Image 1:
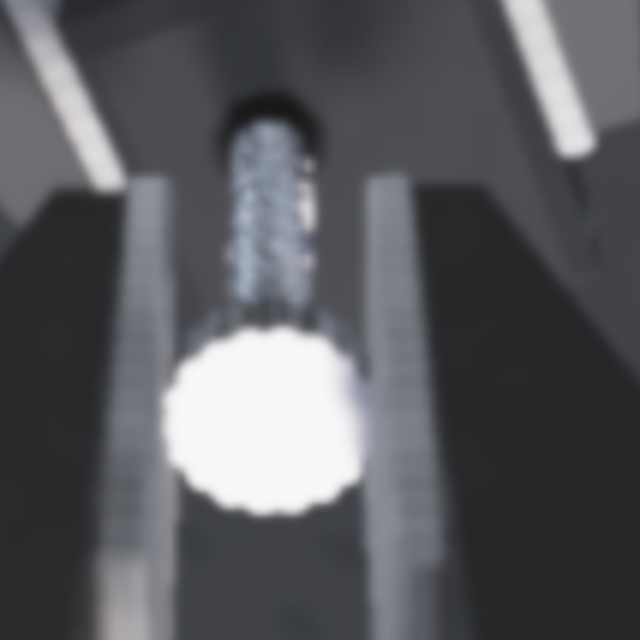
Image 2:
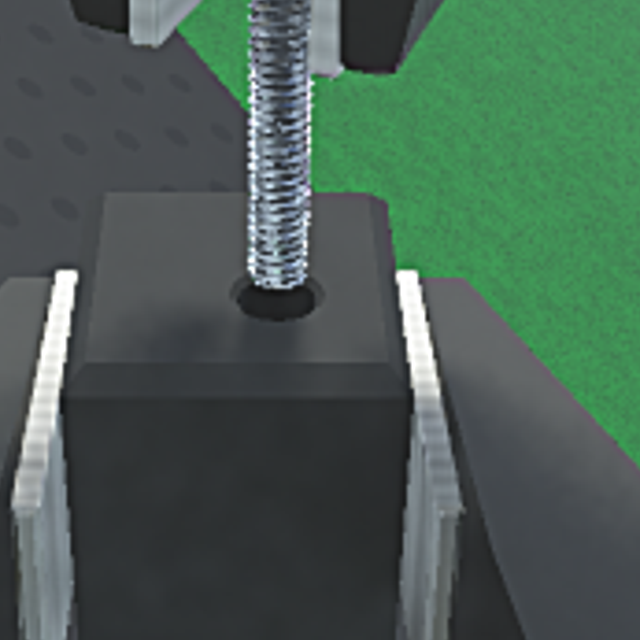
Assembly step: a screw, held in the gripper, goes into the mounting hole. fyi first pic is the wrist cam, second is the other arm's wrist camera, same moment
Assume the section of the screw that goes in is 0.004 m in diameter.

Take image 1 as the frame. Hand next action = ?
It's lined up and straight, so push it straight in.
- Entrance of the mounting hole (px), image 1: (269, 141)
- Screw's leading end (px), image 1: (270, 153)
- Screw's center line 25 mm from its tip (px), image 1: (271, 395)
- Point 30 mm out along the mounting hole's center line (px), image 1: (271, 435)
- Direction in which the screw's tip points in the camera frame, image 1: [-0.01, -0.52, 0.85]
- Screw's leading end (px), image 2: (277, 275)
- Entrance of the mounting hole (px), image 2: (277, 294)
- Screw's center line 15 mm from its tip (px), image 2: (280, 75)
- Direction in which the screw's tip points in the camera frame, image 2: [0.00, 0.81, 0.59]
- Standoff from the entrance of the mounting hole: 1.5 mm
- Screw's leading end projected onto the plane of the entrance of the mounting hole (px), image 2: (277, 294)
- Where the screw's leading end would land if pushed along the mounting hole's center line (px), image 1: (269, 141)
